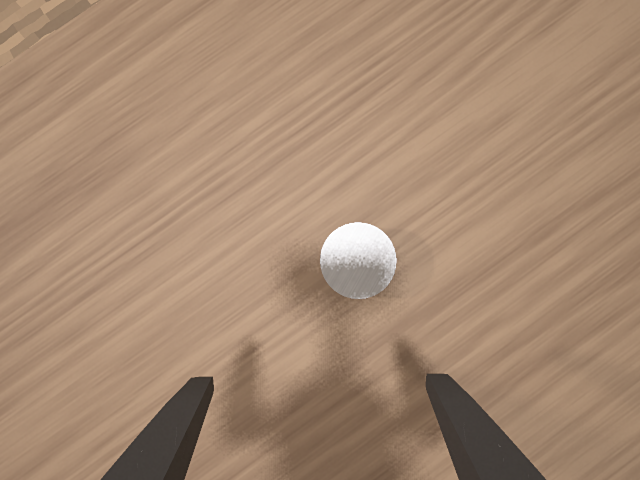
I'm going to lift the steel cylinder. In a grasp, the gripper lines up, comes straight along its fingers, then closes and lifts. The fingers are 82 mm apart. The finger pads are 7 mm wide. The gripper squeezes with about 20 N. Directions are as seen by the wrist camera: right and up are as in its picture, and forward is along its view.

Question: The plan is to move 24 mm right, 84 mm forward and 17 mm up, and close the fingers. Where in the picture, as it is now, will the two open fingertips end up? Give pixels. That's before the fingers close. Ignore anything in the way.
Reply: (291, 302) and (427, 300)

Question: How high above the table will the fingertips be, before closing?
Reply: 17 mm

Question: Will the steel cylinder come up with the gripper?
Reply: No

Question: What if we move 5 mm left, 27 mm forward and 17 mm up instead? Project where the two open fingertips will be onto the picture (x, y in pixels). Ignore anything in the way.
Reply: (219, 323) and (398, 321)

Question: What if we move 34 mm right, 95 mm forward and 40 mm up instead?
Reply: (309, 264) and (438, 262)

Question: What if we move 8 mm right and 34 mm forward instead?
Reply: (249, 356) and (422, 353)

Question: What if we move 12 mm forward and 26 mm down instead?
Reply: (221, 435) and (418, 432)

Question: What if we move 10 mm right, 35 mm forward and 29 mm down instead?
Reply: (255, 415) and (427, 413)

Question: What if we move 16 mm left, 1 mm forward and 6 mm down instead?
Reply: (172, 397) and (382, 394)

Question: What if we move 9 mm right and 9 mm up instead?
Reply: (236, 358) and (449, 355)
